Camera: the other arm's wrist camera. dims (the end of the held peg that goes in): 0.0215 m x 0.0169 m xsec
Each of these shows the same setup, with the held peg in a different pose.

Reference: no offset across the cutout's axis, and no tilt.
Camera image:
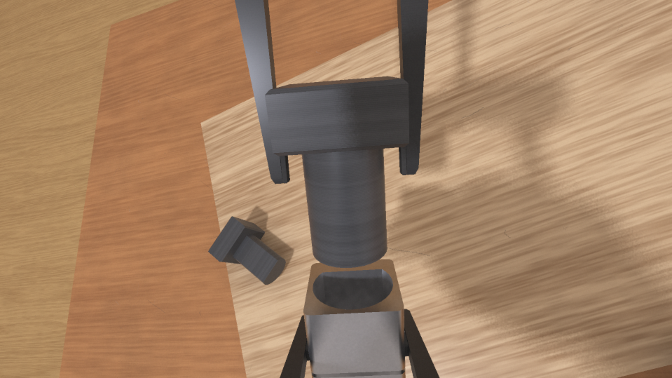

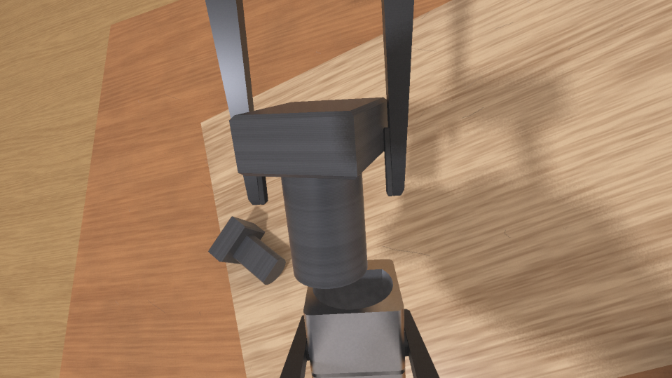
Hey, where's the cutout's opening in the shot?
[352, 283]

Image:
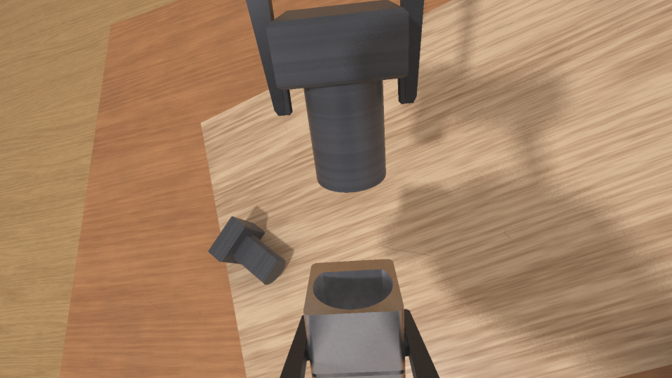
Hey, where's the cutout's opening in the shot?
[352, 283]

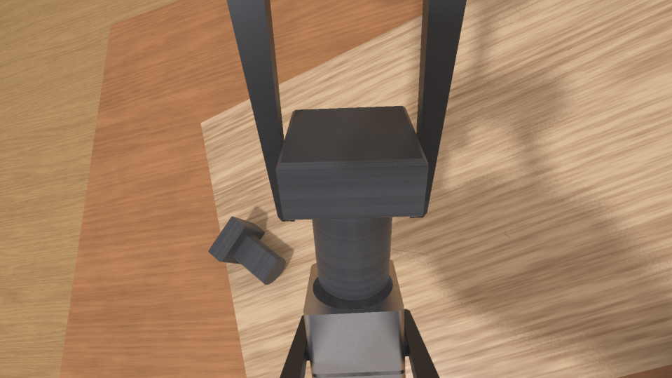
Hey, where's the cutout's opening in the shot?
[352, 283]

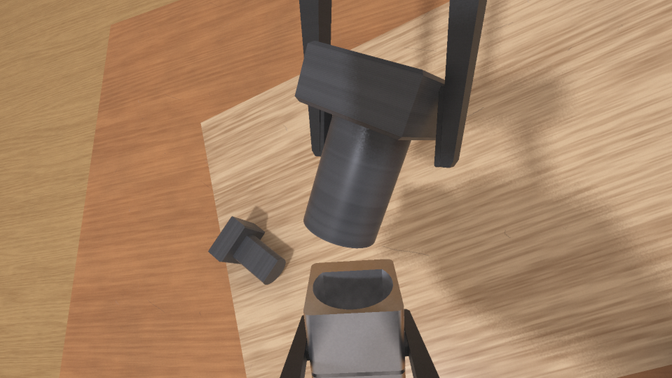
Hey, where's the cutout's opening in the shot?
[352, 283]

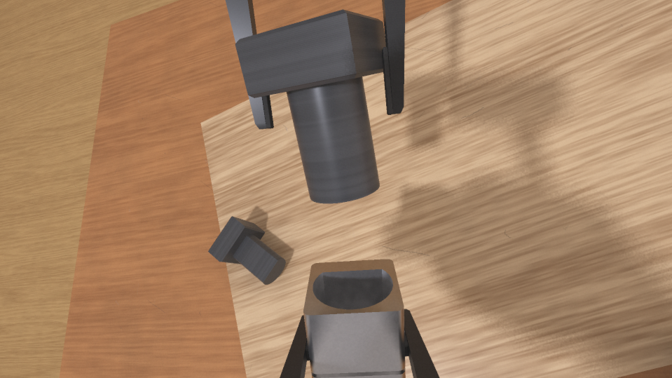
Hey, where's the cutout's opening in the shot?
[352, 283]

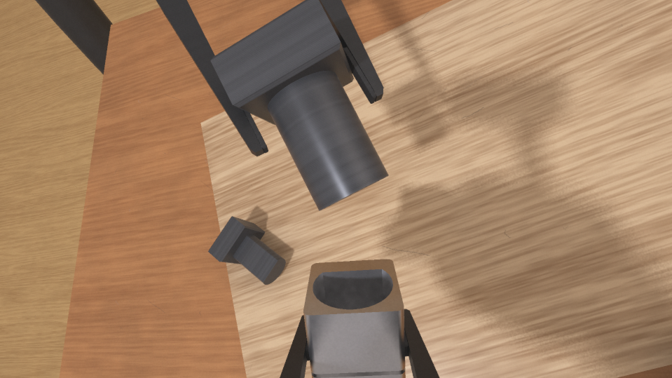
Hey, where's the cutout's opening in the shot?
[352, 283]

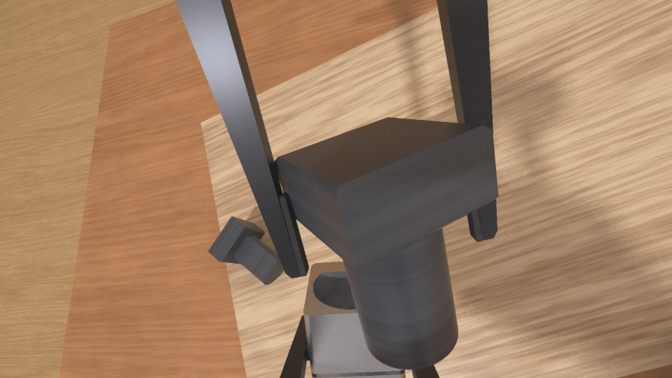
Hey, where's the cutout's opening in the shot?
[352, 283]
